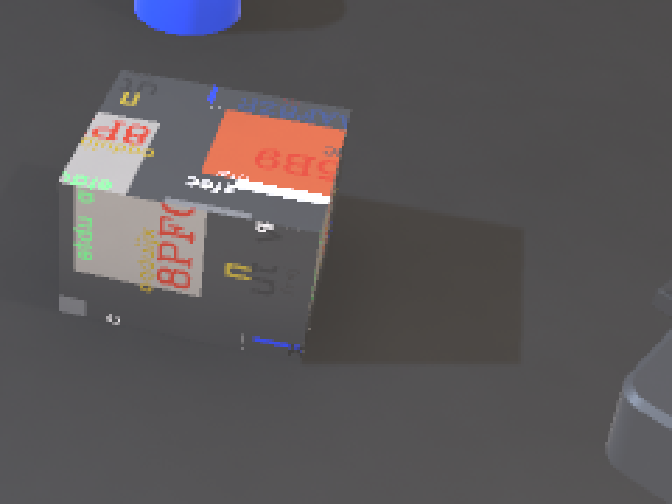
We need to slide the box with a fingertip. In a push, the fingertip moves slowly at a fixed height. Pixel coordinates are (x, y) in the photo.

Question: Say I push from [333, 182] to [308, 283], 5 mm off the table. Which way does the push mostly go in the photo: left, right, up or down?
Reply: down

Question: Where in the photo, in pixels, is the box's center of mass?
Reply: [206, 209]

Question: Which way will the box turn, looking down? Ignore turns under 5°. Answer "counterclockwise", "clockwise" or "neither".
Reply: clockwise
